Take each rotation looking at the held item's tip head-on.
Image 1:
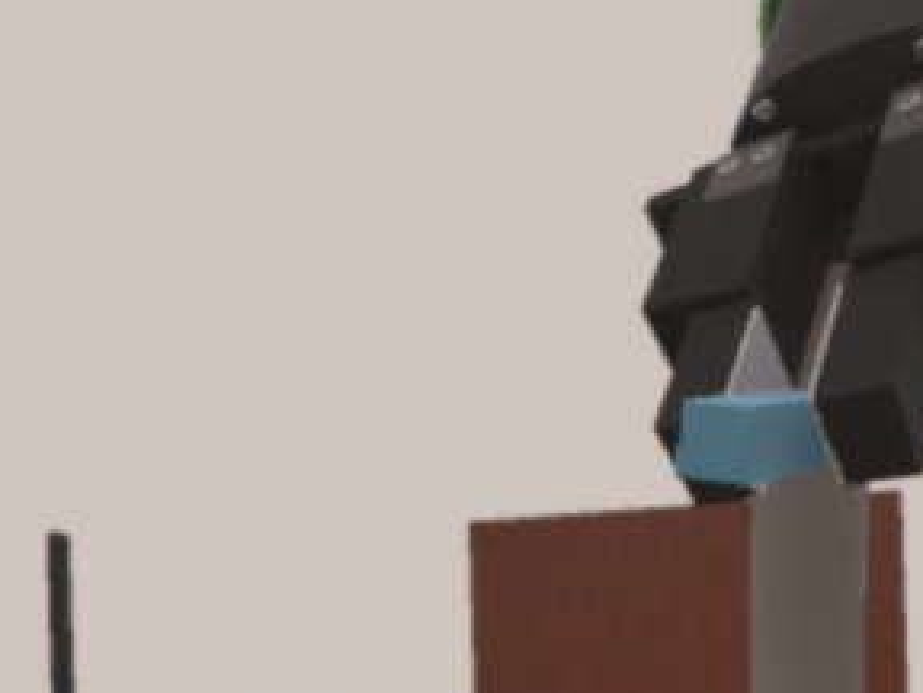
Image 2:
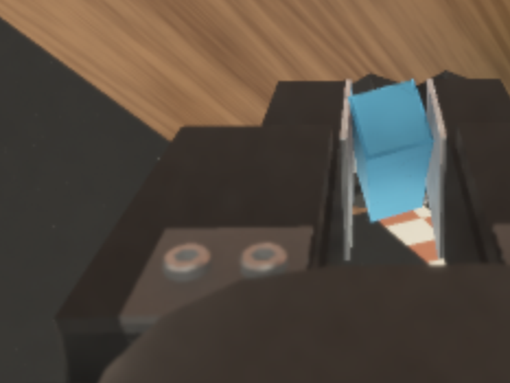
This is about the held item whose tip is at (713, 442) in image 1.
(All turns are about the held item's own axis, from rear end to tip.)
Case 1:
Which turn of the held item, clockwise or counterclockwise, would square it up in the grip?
counterclockwise
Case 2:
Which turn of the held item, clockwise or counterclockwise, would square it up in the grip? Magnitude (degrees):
counterclockwise, 15 degrees
